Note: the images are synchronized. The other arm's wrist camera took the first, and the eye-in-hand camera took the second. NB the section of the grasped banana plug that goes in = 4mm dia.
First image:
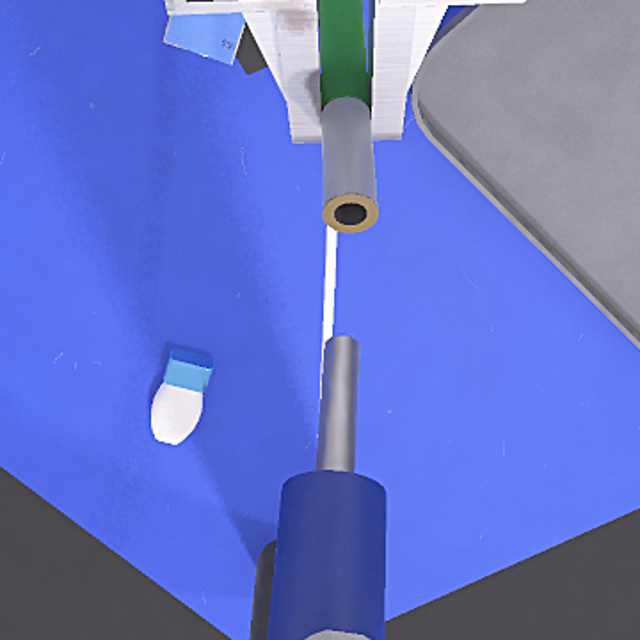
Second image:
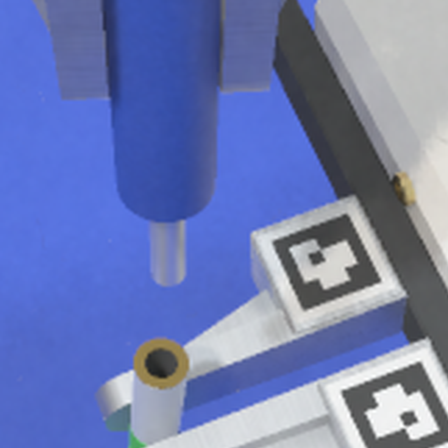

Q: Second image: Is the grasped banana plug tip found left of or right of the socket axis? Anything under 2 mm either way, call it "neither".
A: neither

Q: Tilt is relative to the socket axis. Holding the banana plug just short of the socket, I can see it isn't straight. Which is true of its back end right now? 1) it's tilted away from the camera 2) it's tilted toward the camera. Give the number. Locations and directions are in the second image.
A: 1

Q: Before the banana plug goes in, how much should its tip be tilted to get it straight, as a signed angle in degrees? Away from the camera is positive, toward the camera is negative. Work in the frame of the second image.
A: +2.9°

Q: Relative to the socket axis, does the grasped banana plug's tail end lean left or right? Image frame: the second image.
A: Left

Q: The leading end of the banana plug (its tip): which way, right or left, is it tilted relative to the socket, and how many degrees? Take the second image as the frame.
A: Right, 3.8°

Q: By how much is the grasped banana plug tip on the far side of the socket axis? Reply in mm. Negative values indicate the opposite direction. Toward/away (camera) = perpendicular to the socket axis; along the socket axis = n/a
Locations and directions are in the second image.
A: 2

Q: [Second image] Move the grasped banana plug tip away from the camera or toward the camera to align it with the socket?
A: Toward
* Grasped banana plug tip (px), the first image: (342, 341)
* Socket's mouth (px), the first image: (350, 213)
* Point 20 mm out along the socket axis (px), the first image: (356, 342)
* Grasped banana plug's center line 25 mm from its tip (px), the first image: (330, 562)
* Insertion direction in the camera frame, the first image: [-0.02, -0.76, 0.65]
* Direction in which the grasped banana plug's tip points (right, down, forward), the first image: [0.06, -0.78, 0.62]
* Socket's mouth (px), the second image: (161, 363)
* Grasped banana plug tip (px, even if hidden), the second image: (168, 274)
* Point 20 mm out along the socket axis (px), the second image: (169, 287)
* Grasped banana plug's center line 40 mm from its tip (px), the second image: (162, 38)
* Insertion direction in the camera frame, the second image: [-0.04, 0.49, 0.87]
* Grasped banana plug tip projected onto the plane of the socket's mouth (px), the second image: (160, 351)
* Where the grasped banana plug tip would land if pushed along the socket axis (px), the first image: (337, 211)

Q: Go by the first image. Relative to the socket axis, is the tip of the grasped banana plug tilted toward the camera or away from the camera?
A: Toward

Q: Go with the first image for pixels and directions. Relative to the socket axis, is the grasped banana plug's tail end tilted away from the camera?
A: Yes
